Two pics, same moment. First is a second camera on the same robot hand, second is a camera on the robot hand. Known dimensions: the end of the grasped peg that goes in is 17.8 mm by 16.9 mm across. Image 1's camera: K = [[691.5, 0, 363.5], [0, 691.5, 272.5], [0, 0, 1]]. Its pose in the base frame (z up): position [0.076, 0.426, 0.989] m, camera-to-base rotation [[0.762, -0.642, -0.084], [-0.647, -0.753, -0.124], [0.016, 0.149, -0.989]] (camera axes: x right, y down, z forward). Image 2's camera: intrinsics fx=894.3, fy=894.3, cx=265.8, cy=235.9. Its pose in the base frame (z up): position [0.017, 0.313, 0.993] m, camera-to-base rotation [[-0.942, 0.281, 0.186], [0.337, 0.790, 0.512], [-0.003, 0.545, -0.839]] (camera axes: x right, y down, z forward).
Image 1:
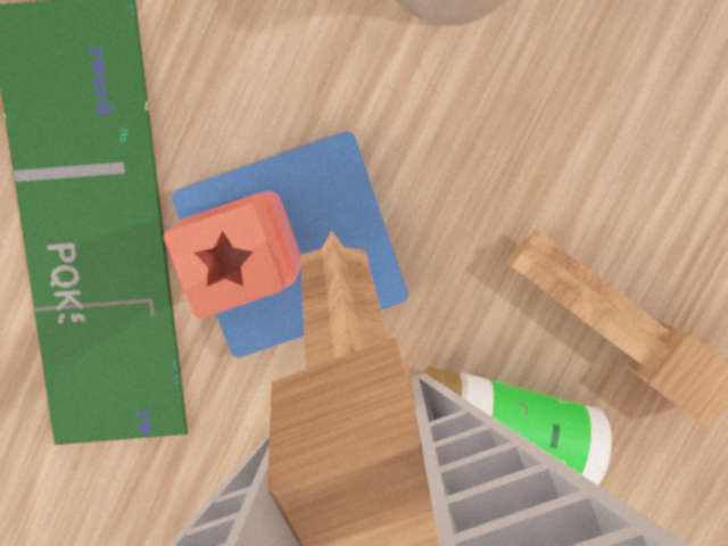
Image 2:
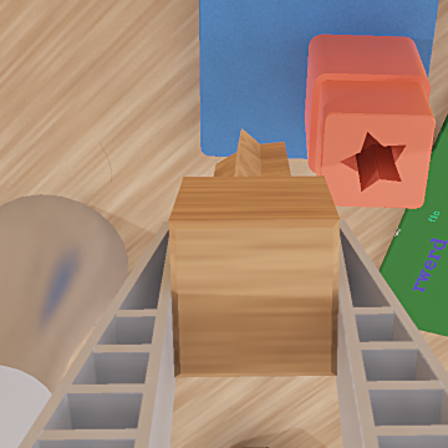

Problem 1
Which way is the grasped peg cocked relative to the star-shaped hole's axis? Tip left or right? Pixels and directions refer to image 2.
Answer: left
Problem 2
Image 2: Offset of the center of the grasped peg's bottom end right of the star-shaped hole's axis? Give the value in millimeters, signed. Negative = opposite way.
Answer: -31
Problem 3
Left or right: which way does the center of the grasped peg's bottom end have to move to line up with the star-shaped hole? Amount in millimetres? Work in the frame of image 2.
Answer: right, 31 mm
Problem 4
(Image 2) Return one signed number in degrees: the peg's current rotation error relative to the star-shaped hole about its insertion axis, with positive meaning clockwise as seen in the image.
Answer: -2
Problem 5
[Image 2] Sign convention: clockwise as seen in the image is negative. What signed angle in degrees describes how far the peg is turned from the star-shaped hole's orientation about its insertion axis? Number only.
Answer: 2
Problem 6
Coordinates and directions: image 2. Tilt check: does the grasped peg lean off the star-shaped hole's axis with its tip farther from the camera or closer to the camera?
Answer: farther
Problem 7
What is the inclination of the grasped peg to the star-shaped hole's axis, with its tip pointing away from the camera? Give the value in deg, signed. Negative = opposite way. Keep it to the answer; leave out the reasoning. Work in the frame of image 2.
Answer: 17
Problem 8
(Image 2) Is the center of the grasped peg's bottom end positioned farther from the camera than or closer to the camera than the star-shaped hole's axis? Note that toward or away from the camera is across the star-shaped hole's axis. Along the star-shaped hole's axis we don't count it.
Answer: closer
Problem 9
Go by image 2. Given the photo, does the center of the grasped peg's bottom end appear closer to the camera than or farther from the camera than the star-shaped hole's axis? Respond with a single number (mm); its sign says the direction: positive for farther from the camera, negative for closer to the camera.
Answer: -13
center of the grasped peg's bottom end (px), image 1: (333, 262)
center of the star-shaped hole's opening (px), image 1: (224, 261)
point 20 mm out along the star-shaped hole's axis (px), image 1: (210, 271)
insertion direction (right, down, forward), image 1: [-0.02, -0.15, 0.99]
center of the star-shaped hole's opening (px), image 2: (375, 162)
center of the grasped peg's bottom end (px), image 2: (253, 163)
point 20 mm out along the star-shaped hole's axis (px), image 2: (383, 200)
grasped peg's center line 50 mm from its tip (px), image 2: (254, 216)
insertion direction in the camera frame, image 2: [0.00, -0.54, 0.84]
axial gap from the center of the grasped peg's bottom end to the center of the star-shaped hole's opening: 19 mm
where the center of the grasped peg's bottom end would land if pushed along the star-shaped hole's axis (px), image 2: (254, 130)
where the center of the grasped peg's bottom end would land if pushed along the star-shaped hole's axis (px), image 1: (335, 253)
